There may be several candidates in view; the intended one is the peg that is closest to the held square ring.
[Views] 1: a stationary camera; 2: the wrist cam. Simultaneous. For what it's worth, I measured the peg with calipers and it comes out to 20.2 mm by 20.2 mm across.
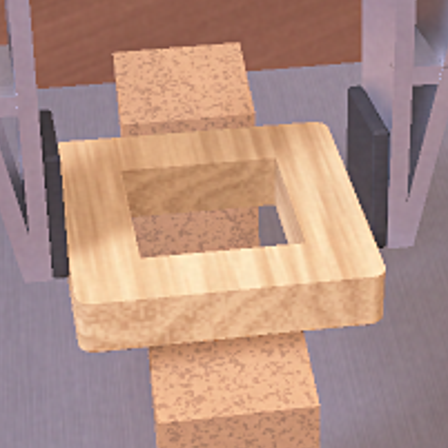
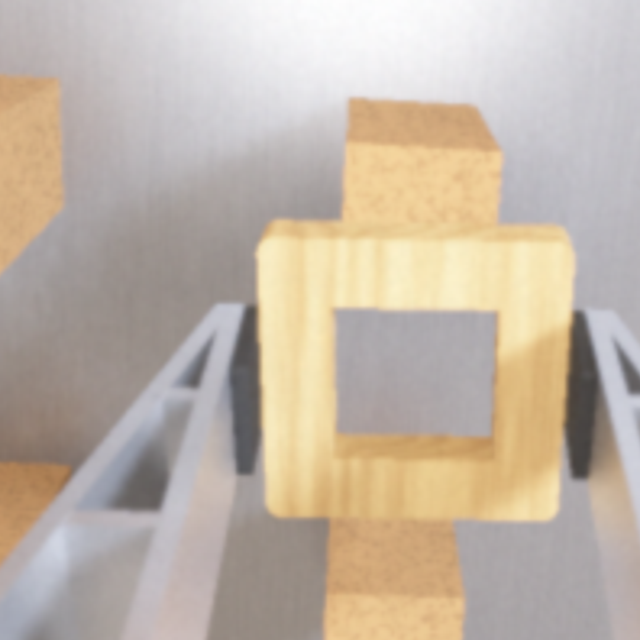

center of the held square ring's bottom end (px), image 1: [211, 253]
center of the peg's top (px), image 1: [230, 360]
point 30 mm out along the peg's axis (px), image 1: [220, 172]
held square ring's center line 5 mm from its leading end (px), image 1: [211, 222]
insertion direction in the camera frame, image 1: [-0.01, 0.74, 0.67]
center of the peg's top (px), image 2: [419, 225]
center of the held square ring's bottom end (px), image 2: [414, 363]
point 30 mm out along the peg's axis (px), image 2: [431, 285]
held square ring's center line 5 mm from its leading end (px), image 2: [414, 378]
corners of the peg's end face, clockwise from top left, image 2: [346, 143], [502, 152], [490, 303], [339, 295]
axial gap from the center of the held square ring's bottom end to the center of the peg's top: 3.4 mm
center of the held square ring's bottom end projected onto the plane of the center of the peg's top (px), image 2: [413, 355]
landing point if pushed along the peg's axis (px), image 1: [212, 272]
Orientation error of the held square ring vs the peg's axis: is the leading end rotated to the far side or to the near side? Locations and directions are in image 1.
near side
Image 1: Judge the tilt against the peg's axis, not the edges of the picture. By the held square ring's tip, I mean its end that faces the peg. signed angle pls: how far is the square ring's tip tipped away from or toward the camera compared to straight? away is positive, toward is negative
-5°
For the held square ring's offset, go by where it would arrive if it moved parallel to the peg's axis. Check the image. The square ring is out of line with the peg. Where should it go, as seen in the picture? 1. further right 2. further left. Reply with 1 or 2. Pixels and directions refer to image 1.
1
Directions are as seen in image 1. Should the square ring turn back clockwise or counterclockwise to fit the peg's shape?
clockwise
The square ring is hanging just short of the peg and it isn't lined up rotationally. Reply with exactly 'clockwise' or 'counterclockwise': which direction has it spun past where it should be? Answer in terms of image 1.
counterclockwise
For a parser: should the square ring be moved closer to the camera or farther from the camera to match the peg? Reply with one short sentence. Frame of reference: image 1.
It should be moved closer to the camera.
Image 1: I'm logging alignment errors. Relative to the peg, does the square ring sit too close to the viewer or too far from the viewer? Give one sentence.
It sits too far from the viewer.
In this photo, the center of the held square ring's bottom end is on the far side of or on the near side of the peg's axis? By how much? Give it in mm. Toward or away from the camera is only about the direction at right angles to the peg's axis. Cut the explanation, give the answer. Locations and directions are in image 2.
far side, 17.6 mm
